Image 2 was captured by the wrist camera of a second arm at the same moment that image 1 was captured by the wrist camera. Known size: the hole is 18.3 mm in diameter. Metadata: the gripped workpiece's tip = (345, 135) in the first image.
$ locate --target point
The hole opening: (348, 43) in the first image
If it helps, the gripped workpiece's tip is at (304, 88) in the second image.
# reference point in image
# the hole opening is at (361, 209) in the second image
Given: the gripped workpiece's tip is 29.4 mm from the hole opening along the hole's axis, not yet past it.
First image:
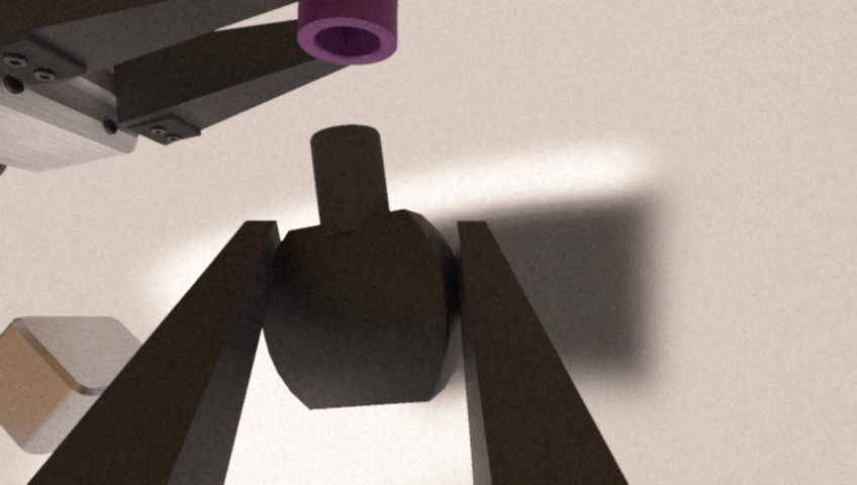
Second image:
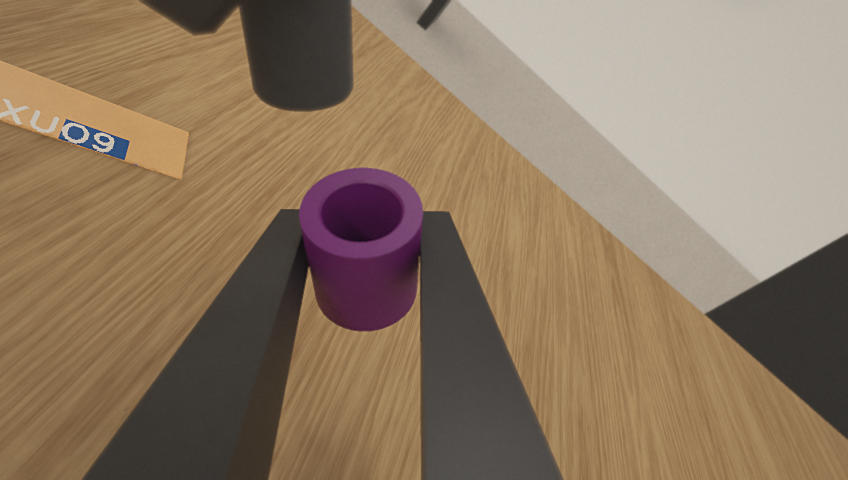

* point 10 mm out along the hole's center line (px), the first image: (347, 78)
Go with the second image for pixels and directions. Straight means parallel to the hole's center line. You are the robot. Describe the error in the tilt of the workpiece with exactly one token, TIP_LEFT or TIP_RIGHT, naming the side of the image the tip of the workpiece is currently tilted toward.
TIP_LEFT
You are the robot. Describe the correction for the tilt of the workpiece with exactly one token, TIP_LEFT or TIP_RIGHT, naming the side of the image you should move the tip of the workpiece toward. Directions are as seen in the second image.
TIP_RIGHT
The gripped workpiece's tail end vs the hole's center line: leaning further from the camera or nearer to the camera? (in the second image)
further
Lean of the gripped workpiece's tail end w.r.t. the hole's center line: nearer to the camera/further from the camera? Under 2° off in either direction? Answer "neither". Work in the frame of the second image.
further
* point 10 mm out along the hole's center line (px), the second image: (359, 177)
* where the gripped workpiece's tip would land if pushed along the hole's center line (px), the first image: (346, 26)
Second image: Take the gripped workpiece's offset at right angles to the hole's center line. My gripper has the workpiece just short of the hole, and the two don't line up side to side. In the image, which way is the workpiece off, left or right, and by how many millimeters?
Left, 8.8 mm
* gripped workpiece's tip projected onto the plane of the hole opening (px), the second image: (321, 200)
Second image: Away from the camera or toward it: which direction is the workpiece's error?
Away from the camera.
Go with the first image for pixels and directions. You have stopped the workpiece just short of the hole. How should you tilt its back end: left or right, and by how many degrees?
Left, 8°
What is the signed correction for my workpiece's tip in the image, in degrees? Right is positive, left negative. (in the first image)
8°
